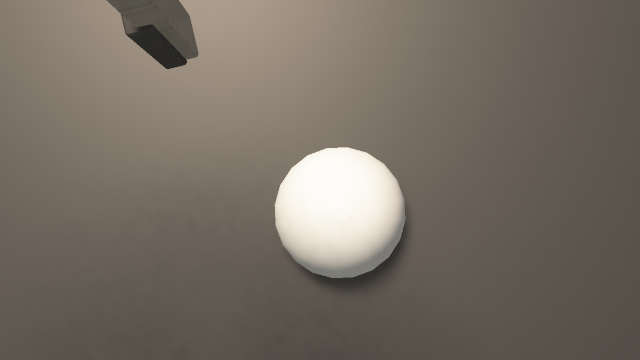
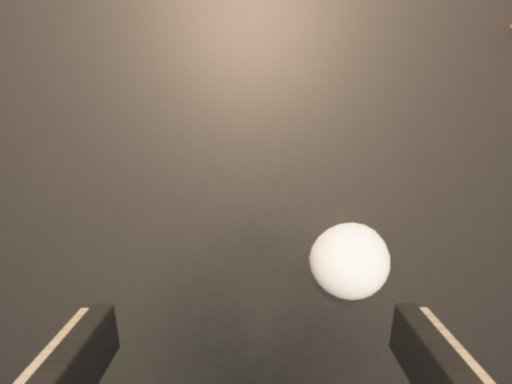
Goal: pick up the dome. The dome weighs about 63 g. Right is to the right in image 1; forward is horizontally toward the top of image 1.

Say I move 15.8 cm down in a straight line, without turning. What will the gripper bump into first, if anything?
Nothing
